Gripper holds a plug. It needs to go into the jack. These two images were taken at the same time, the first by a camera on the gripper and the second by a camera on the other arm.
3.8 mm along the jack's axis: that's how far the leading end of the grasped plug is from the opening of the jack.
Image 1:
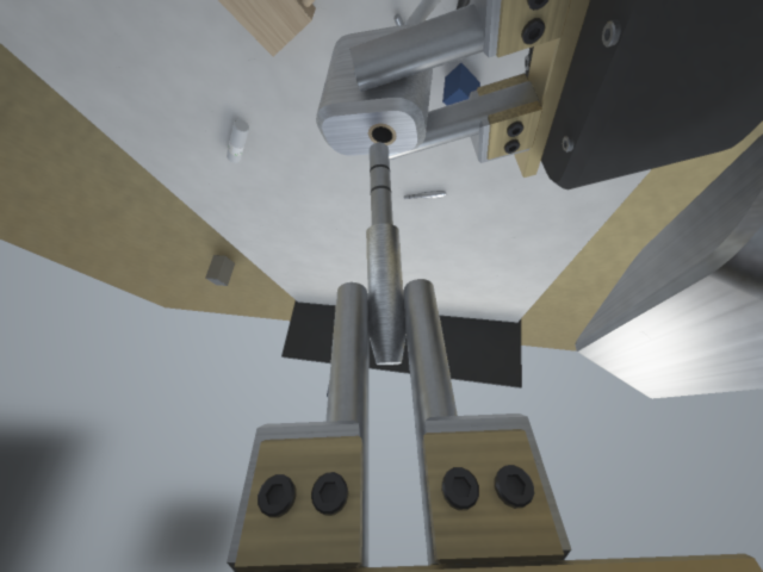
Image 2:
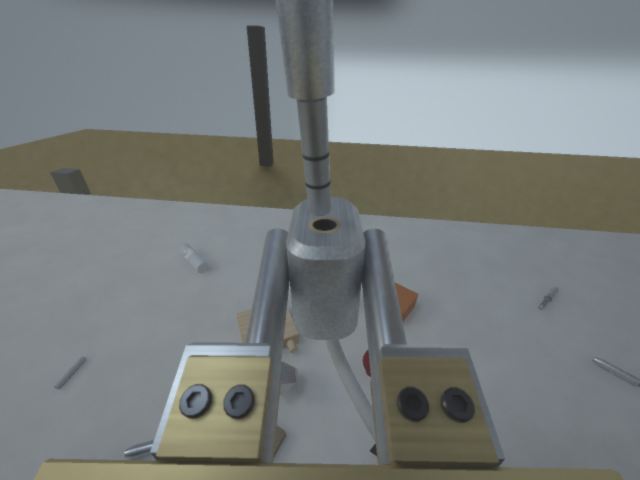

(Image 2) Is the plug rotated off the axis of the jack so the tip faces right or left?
right
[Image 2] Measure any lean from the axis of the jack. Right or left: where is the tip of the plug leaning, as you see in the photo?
right
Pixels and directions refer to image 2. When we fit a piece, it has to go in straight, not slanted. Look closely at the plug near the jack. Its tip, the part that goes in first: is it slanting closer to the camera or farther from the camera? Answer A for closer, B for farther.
B
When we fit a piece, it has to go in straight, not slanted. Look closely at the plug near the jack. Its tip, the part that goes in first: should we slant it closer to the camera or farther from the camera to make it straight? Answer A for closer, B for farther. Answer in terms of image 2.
A
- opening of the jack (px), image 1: [382, 135]
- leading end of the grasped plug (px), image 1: [378, 147]
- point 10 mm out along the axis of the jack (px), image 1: [378, 160]
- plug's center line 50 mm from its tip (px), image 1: [385, 298]
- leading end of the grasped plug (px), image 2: [320, 211]
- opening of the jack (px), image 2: [324, 224]
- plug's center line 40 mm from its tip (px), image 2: [306, 31]
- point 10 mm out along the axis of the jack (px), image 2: [324, 191]
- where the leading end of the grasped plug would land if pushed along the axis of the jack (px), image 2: [320, 223]
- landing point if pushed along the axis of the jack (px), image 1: [380, 138]
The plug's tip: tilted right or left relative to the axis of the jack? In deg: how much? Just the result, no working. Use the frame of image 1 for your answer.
left, 10°
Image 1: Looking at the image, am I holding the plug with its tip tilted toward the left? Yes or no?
Yes
